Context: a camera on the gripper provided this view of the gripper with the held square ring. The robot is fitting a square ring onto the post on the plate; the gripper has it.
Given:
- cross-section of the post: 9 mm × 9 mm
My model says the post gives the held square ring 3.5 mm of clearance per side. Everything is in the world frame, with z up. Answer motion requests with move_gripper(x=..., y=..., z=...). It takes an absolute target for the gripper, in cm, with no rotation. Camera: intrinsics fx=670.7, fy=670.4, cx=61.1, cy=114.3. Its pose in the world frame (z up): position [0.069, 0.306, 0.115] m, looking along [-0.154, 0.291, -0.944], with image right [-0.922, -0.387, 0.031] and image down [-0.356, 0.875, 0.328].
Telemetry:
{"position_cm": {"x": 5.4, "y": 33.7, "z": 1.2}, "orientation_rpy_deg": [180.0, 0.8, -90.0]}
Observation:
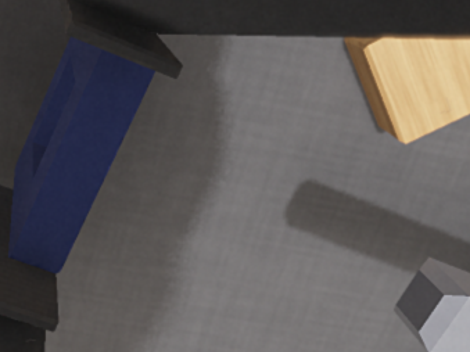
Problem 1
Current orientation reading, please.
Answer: [180.0, 0.8, -90.0]
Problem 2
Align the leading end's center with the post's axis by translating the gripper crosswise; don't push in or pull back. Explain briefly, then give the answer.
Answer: Now at {"x": 5.4, "y": 33.7, "z": 1.2}
Move by {"x": 0.0, "y": -0.2, "z": 2.4}
x: 5.4 + 0.0 = 5.4
y: 33.7 - 0.2 = 33.5
z: 1.2 + 2.4 = 3.6
Final answer: move_gripper(x=5.4, y=33.5, z=3.6)
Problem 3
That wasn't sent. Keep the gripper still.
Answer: move_gripper(x=5.4, y=33.7, z=1.2)
